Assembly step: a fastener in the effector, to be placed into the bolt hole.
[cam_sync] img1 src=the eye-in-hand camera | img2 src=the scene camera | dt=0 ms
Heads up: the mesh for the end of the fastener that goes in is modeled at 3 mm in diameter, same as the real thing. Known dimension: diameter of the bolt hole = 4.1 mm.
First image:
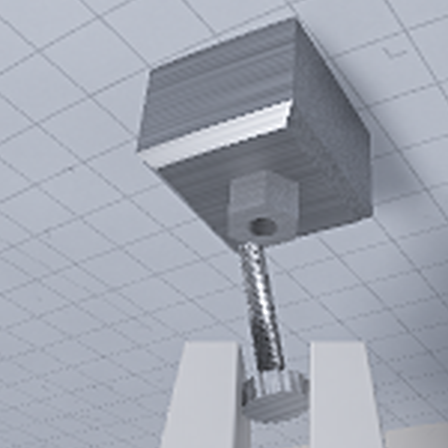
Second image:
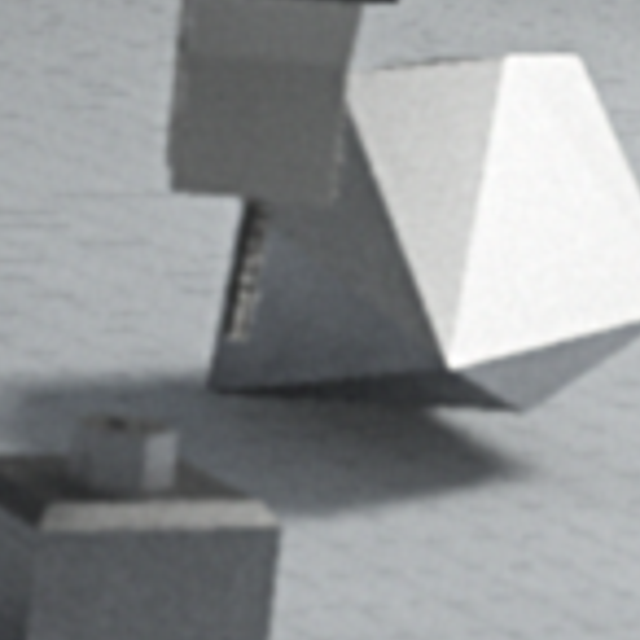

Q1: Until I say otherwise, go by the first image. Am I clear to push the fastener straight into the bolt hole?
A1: Not yet. Tilt the fastener's rear end 9.9 degrees left and 4.7 degrees farther from the camera, pivoting on its tip. Shift the fastener 1 mm right and 9 mm farther from the camera. Then guide it straight in.
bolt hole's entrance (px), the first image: (262, 227)
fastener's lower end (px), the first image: (251, 249)
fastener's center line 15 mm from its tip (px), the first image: (270, 362)
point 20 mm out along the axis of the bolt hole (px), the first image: (256, 367)
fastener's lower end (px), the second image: (233, 334)
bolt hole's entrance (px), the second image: (125, 424)
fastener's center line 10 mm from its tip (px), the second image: (252, 238)
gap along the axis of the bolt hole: 10 mm
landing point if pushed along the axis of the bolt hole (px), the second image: (222, 433)
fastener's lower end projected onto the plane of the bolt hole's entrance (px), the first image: (255, 182)
